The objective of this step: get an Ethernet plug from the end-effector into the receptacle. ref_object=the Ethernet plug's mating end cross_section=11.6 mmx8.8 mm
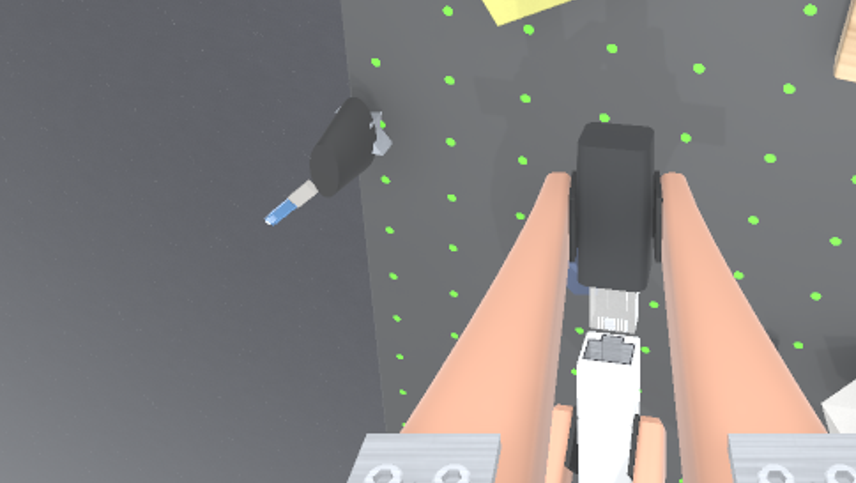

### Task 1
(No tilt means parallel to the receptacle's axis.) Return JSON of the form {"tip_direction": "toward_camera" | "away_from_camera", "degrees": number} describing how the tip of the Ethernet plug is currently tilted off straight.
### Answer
{"tip_direction": "away_from_camera", "degrees": 1.7}
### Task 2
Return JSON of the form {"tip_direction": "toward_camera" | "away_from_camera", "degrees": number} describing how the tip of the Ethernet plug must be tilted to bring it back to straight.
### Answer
{"tip_direction": "toward_camera", "degrees": 1.7}
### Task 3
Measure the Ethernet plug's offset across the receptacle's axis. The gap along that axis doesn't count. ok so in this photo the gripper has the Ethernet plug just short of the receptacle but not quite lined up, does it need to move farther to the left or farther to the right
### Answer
farther to the left
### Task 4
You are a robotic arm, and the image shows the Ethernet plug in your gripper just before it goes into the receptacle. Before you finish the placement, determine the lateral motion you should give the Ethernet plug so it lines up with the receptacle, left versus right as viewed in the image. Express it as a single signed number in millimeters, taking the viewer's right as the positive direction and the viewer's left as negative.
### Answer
-1.4 mm
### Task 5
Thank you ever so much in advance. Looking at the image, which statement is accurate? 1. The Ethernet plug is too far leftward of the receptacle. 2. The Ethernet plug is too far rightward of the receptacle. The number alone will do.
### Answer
2
